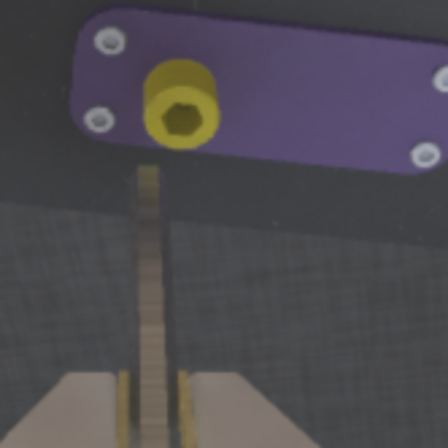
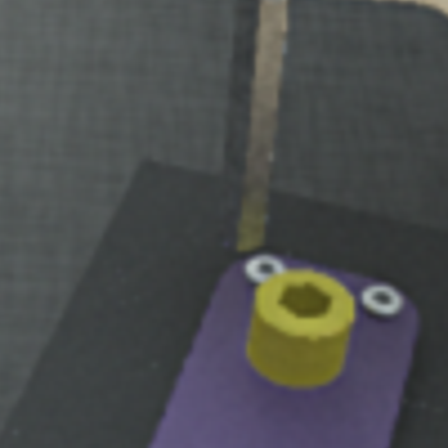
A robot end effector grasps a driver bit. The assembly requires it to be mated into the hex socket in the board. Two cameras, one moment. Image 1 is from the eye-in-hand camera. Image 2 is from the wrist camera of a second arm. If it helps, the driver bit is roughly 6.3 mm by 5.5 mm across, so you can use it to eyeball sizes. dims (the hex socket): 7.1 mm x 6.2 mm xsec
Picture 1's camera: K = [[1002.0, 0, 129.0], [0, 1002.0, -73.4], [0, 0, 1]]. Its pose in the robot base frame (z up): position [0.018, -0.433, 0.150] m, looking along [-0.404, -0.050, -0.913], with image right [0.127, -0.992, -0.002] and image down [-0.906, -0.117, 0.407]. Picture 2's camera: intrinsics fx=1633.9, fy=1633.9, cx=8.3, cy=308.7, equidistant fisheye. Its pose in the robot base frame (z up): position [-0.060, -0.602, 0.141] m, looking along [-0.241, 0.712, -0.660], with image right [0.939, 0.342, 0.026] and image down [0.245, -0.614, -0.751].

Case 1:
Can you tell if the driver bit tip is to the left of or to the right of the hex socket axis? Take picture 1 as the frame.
left

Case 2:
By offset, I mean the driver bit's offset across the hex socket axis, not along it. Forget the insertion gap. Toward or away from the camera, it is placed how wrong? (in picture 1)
Too far away from the camera

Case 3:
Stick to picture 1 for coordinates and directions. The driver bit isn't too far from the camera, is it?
Yes, it is.

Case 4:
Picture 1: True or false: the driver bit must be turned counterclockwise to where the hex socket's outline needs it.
False

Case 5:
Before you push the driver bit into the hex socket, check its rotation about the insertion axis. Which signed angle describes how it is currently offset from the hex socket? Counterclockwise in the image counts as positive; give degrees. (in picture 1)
+7°

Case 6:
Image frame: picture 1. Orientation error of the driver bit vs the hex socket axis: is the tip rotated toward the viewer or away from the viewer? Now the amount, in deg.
2° toward

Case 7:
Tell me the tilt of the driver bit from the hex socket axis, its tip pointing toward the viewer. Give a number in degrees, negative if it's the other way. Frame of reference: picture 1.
2

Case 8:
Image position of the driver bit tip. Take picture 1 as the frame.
[147, 178]

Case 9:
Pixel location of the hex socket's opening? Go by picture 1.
[182, 119]

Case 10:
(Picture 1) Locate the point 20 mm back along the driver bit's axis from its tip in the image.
[150, 271]

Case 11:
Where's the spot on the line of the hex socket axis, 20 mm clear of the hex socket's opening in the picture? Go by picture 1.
[188, 202]

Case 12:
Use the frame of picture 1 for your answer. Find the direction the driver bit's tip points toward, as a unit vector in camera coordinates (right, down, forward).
[0.00, -0.44, 0.90]

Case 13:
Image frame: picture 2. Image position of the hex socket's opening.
[305, 300]

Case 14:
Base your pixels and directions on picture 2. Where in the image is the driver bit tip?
[240, 238]

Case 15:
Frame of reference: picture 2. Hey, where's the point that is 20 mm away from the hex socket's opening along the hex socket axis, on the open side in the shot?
[330, 165]

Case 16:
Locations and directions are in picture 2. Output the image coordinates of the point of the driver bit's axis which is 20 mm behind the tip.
[253, 100]

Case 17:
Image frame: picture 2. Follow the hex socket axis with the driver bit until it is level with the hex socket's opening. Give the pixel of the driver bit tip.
[237, 259]

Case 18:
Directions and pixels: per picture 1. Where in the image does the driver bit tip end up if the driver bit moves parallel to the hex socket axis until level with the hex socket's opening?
[147, 165]
